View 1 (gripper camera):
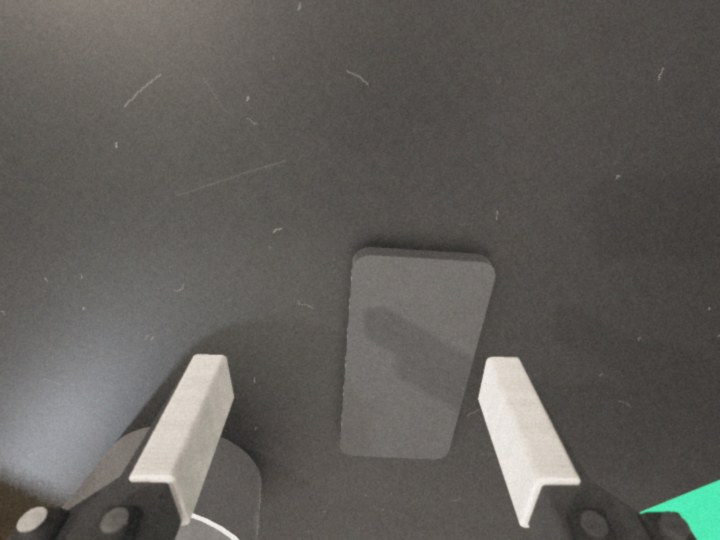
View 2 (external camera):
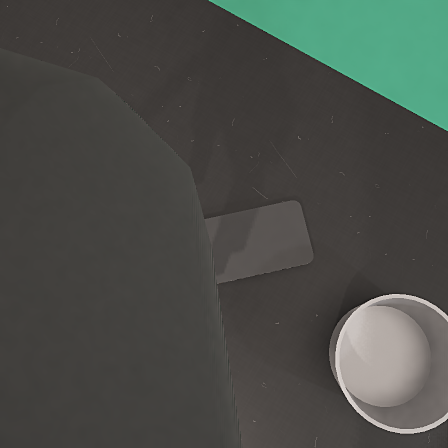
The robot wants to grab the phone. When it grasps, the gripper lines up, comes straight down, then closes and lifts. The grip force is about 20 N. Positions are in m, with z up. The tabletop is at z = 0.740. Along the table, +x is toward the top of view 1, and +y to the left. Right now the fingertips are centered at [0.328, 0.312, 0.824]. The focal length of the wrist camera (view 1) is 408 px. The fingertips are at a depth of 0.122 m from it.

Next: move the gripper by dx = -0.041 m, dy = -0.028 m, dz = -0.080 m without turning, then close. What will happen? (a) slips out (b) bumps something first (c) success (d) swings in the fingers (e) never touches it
c

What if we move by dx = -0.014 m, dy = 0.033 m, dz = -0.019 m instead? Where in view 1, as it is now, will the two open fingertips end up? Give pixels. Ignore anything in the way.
[159, 368] and [370, 370]

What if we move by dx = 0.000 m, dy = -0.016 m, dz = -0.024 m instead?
[297, 327] and [510, 329]

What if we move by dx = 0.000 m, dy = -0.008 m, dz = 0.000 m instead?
[257, 377] and [508, 379]
